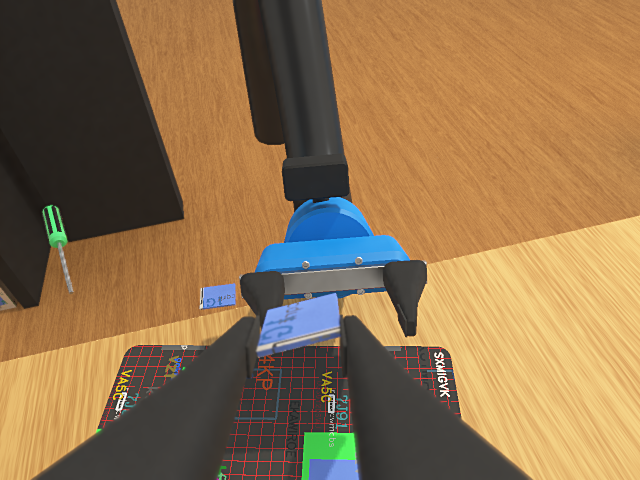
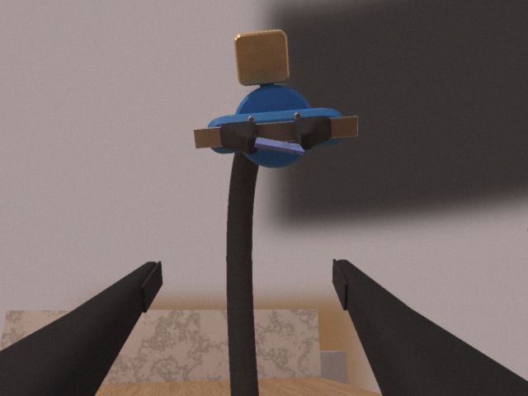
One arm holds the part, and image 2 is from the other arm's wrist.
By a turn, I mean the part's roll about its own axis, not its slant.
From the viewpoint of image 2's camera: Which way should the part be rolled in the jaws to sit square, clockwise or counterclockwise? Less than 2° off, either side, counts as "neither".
Counterclockwise
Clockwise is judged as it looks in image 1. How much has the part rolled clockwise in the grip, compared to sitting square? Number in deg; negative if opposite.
-14
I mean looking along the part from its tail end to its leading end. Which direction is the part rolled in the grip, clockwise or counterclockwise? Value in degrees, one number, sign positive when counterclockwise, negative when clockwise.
+14
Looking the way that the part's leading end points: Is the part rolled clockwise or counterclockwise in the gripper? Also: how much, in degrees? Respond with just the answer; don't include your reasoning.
Counterclockwise, 14°
